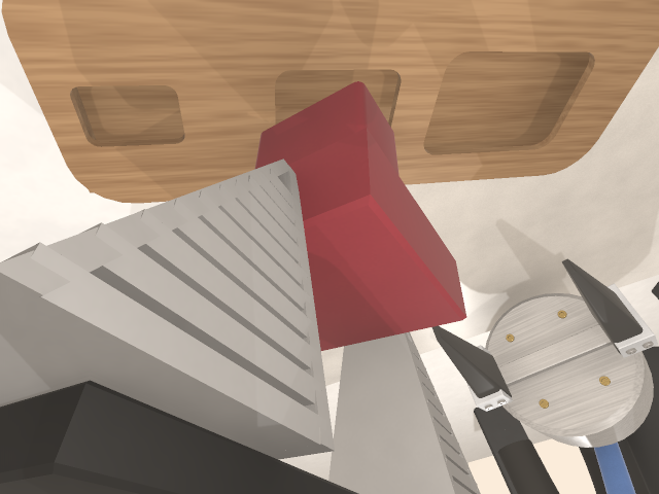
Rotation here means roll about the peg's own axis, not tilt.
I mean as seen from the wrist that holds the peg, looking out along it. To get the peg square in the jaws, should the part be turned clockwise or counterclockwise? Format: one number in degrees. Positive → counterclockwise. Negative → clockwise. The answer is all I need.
-3
